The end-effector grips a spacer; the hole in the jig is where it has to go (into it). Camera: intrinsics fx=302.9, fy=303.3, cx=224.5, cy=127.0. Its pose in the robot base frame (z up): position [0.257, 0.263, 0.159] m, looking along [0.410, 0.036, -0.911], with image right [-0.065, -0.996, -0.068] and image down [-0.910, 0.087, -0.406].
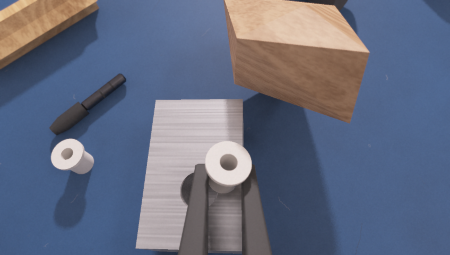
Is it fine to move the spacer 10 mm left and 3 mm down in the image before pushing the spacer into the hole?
Not yet. Swing the spacer's upper end 11° left and 5° down in the image, pivoting on its bottom. Then make that move, and guide it straight in.
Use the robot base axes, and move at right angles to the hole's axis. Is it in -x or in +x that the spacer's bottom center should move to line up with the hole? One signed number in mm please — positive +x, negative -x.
-3
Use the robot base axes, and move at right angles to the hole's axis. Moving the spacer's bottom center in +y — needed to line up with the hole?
Yes
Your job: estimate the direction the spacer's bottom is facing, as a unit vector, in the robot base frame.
[-0.08, 0.20, -0.98]
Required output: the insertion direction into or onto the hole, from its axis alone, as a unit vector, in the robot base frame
[0.00, 0.00, -1.00]
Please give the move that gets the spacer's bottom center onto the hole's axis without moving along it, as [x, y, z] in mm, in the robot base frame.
[-2.7, 10.4, 0.0]
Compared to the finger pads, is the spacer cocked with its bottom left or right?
Left
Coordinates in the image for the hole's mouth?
(199, 190)
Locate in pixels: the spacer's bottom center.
(222, 178)
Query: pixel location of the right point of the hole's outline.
(217, 189)
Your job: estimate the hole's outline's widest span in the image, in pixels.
37
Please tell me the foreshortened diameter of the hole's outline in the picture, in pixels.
35
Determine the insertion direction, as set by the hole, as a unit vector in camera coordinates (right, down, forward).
[0.07, 0.41, 0.91]
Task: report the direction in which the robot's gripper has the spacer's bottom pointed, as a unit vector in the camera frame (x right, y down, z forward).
[-0.13, 0.49, 0.86]
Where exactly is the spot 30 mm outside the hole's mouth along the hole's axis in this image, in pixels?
(185, 169)
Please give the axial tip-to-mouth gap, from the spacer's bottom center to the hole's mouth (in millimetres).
5
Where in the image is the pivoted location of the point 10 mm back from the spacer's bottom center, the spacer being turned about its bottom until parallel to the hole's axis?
(220, 171)
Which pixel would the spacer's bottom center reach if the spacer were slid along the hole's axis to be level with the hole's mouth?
(223, 181)
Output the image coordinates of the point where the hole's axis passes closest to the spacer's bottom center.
(197, 187)
